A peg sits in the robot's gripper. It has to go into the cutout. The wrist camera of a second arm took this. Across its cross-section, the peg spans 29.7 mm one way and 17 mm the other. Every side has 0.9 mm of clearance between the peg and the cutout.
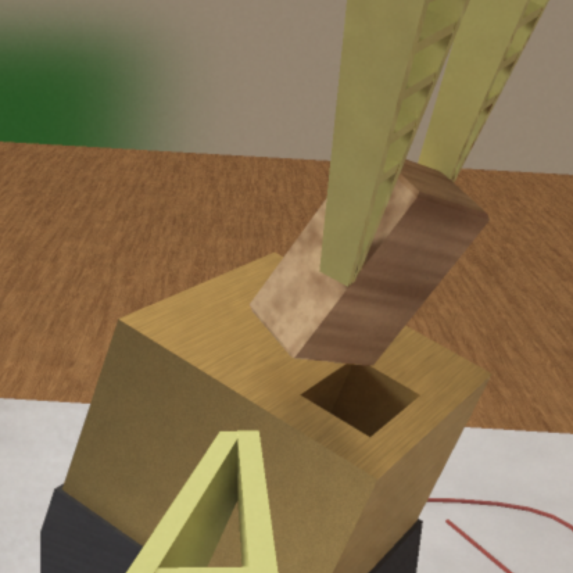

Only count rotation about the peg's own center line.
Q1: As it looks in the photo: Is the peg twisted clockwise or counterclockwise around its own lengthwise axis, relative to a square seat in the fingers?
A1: clockwise
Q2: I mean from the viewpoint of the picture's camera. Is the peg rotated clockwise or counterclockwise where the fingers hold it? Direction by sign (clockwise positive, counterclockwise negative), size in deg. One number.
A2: 22
